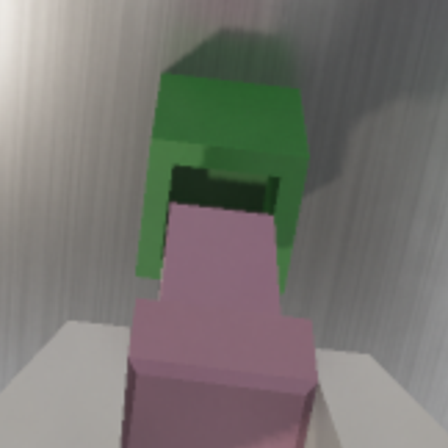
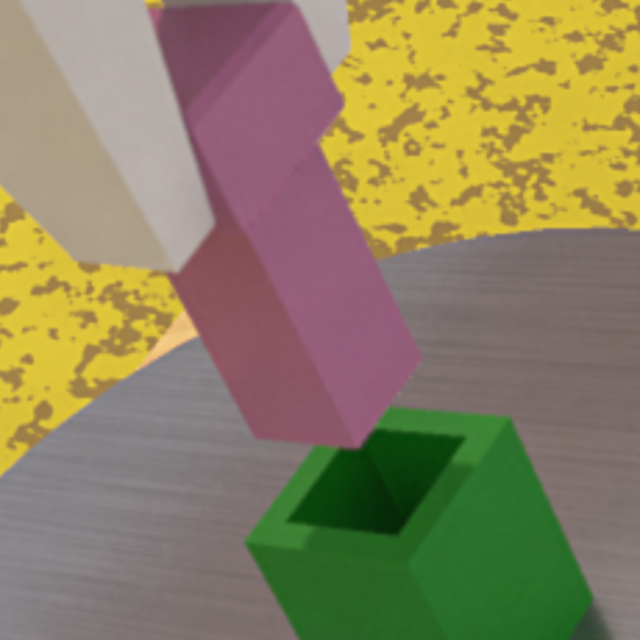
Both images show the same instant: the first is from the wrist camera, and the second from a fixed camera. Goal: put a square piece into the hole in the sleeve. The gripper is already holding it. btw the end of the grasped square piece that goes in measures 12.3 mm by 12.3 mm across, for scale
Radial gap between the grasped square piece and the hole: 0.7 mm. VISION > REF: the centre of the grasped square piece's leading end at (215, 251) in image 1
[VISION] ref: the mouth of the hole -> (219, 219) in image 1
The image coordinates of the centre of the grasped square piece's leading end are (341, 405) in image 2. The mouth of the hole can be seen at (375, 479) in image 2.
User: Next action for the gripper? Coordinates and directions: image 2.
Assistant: It's lined up and straight, so push it straight in.
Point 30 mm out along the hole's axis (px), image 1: (216, 342)
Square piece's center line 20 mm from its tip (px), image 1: (213, 338)
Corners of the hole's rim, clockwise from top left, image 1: (172, 164), (280, 177), (264, 271), (160, 259)
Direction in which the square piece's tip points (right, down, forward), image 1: [0.09, -0.48, 0.87]
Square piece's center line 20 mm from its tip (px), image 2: (257, 240)
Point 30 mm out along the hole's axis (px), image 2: (250, 236)
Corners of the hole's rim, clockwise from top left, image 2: (355, 426), (467, 436), (397, 536), (284, 522)
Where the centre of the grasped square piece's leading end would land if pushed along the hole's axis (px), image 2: (378, 476)
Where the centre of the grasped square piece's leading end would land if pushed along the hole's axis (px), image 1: (216, 218)
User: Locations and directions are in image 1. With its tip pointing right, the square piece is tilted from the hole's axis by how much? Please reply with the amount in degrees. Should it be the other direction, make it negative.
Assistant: 0
